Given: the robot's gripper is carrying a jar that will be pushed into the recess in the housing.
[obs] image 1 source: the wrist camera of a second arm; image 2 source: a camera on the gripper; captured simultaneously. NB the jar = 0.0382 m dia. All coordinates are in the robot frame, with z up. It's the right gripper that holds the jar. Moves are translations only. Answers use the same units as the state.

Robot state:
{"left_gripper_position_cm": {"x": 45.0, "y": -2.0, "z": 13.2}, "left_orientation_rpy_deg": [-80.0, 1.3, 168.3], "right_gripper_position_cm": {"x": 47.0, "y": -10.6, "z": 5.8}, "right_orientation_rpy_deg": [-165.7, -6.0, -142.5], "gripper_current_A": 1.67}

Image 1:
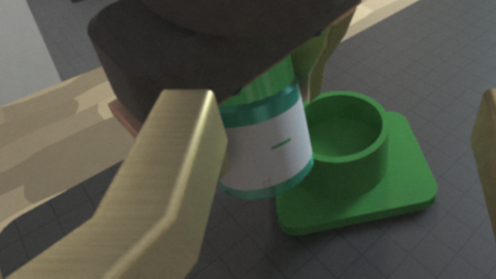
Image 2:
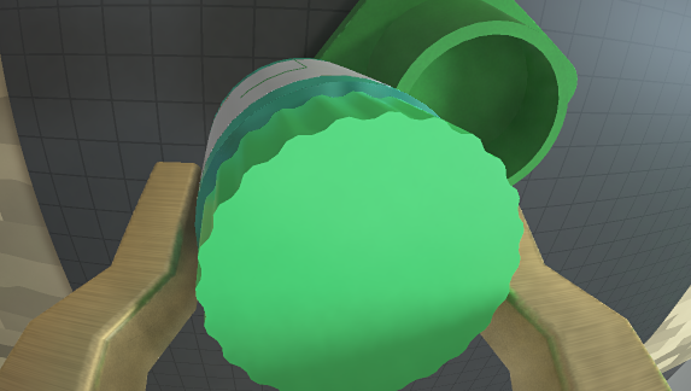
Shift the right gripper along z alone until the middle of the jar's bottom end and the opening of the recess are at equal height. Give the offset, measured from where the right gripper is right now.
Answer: {"x": 0.0, "y": 0.0, "z": -0.5}
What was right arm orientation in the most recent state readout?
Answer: [-165.7, -6.0, -142.5]
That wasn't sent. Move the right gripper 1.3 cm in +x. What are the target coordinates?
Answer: {"x": 48.3, "y": -10.6, "z": 5.8}
